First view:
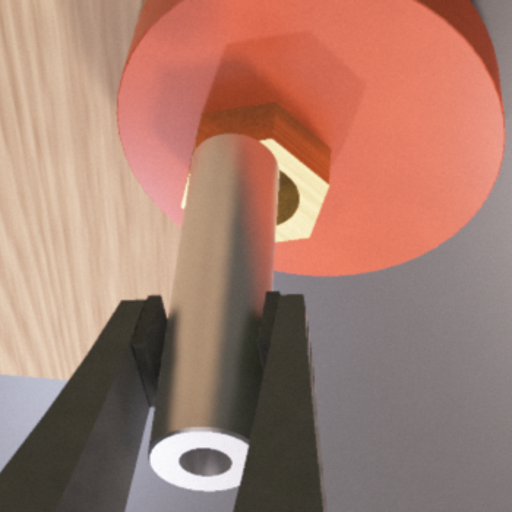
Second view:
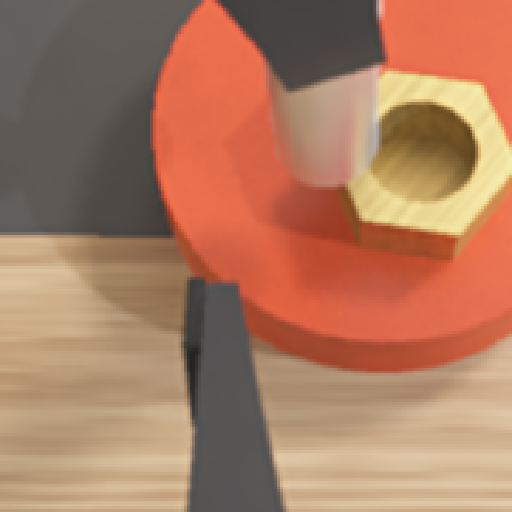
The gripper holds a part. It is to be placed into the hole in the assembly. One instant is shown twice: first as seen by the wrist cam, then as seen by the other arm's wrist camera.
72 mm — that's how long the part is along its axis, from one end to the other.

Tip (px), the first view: [235, 168]
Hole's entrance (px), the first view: [254, 196]
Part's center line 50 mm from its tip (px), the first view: [216, 354]
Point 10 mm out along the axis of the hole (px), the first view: [250, 227]
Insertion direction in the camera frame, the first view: [-0.03, -0.79, 0.62]
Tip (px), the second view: [325, 140]
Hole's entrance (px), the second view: [422, 150]
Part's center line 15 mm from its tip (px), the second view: [323, 94]
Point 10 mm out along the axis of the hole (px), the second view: [427, 124]
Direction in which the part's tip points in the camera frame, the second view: [0.03, 0.34, 0.94]
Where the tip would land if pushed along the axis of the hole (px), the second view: [324, 169]
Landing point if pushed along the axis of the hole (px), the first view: [240, 133]
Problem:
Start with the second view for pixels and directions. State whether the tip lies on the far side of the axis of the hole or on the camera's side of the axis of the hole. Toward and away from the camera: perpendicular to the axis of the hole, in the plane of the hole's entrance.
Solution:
Camera's side
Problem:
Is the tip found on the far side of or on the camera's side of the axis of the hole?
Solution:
Camera's side
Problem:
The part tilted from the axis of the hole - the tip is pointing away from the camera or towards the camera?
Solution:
Towards
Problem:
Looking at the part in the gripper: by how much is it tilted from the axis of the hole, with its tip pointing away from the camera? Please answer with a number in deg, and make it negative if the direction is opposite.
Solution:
-2
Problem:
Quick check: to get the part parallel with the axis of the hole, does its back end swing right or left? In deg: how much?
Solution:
Right, 2°
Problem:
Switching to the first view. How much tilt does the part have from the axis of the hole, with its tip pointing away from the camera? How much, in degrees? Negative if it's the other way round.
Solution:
+2
